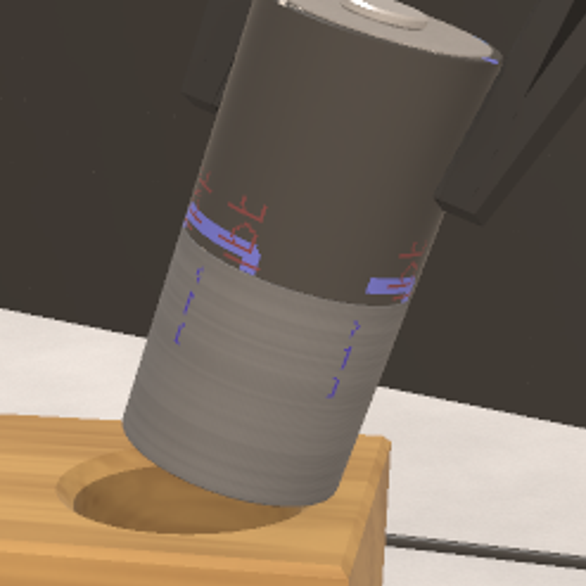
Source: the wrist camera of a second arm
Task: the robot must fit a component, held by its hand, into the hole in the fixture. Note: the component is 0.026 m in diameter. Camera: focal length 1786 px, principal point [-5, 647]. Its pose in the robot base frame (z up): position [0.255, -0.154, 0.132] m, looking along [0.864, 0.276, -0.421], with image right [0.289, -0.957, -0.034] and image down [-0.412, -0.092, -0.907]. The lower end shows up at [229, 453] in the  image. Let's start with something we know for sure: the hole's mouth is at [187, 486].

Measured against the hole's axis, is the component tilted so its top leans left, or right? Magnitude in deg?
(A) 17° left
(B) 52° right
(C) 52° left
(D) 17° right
D

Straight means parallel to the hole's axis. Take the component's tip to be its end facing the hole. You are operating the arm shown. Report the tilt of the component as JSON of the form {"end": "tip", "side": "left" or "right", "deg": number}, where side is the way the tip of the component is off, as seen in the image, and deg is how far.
{"end": "tip", "side": "left", "deg": 17}

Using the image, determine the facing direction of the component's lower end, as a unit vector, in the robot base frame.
[0.01, 0.29, -0.96]

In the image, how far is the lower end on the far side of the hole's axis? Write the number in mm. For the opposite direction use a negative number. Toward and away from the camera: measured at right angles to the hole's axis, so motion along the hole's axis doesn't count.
-2.9

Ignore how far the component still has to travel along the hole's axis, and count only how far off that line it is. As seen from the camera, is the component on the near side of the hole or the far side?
near

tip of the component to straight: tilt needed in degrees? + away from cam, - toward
-4°

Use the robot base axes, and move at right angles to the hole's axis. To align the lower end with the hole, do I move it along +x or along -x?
+x

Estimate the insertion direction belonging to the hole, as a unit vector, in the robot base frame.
[0.00, 0.00, -1.00]

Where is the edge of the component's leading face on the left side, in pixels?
[121, 423]

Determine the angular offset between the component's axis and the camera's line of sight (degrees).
68

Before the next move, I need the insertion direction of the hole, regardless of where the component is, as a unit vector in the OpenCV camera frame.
[0.03, 0.91, 0.42]

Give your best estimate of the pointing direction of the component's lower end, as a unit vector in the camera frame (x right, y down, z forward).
[-0.25, 0.83, 0.50]

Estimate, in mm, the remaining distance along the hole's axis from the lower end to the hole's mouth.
5.1 mm

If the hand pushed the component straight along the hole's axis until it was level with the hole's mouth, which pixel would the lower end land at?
[228, 495]

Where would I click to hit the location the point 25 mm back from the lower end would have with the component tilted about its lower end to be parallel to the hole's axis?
[233, 236]

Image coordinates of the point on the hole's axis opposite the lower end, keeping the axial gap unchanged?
[187, 445]

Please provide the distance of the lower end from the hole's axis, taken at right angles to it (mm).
5.6

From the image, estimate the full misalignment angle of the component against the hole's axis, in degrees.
17
